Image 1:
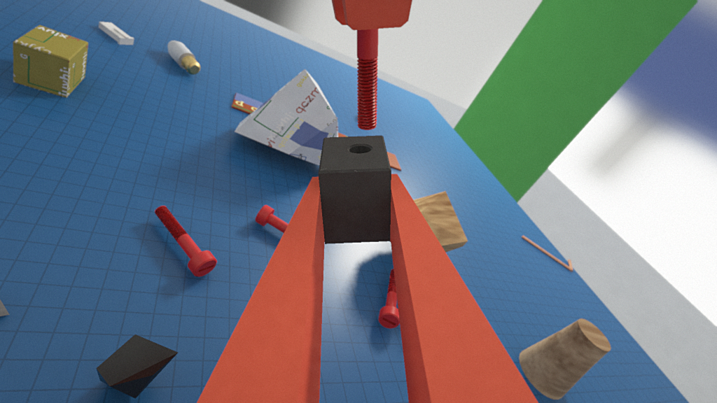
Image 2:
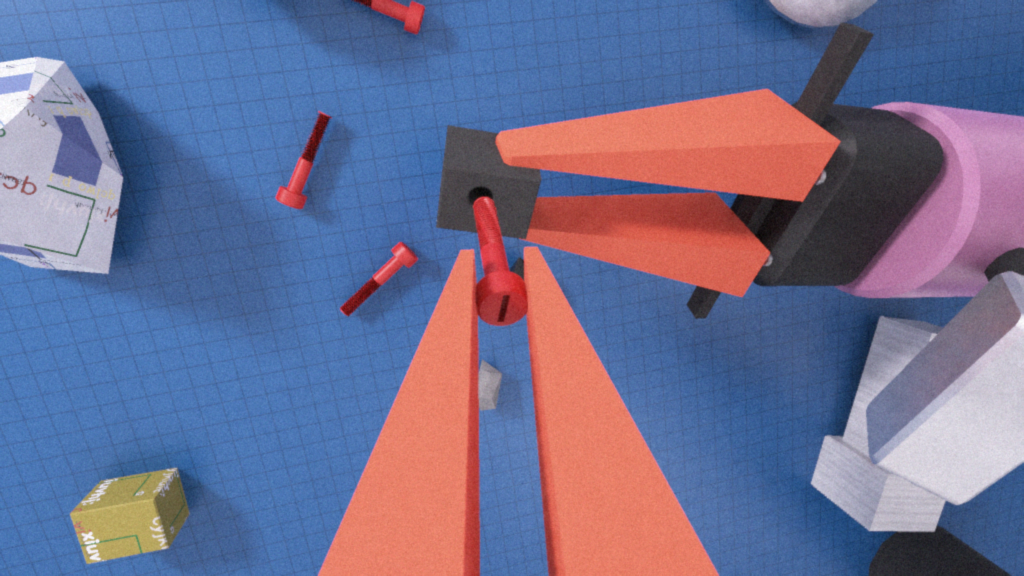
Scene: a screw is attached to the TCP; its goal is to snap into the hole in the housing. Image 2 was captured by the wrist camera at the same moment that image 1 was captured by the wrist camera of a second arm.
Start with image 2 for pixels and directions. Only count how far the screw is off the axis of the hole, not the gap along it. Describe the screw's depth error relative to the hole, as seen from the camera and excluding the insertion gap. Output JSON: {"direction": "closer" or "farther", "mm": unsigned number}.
{"direction": "closer", "mm": 2}
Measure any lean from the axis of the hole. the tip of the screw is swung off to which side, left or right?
left
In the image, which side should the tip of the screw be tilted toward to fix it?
Right
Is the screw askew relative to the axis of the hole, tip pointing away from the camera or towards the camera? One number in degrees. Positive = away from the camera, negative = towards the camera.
0.3
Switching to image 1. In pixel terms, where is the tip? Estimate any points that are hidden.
[367, 126]
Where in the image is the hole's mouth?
[359, 148]
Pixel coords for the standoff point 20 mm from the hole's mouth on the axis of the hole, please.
[358, 84]
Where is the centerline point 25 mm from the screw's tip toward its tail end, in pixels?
[367, 40]
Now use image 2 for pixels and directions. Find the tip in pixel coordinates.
[484, 205]
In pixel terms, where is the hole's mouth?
[480, 198]
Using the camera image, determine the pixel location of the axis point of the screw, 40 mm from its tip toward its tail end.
[503, 306]
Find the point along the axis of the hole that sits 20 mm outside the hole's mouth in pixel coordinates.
[481, 240]
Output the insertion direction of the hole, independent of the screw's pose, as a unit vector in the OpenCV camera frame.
[-0.05, -0.66, 0.75]
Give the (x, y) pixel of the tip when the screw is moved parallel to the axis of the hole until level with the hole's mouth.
[483, 191]
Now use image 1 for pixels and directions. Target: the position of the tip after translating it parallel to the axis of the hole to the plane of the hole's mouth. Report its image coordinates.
[367, 148]
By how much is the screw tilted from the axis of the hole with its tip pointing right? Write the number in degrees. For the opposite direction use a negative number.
-1.3
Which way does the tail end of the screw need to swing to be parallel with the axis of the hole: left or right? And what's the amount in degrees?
left, 1.3°
